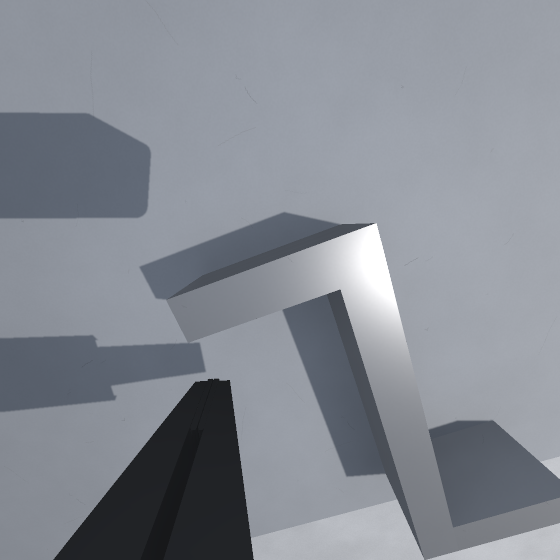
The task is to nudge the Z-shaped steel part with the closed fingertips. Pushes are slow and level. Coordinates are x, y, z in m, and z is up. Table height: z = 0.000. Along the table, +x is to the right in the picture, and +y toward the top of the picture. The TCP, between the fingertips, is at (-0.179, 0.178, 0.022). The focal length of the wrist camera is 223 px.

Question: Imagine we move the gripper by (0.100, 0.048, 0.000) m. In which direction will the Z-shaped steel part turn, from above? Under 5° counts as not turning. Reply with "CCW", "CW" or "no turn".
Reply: CW

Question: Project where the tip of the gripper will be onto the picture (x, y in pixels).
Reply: (500, 269)

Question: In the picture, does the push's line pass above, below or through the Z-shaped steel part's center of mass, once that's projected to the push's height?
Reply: Above it
